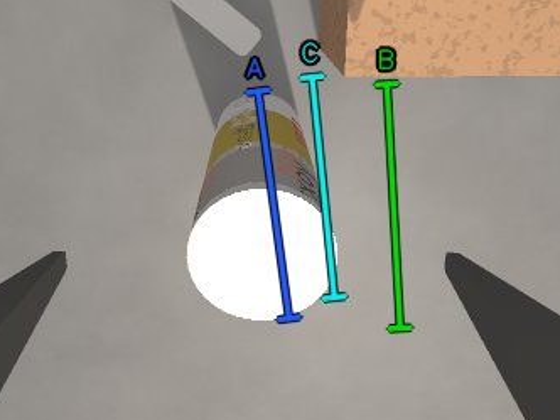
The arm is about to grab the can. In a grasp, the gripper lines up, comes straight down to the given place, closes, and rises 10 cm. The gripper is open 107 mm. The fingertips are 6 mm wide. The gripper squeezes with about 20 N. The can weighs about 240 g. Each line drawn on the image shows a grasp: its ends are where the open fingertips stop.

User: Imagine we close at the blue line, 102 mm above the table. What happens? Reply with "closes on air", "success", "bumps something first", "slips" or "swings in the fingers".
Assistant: success
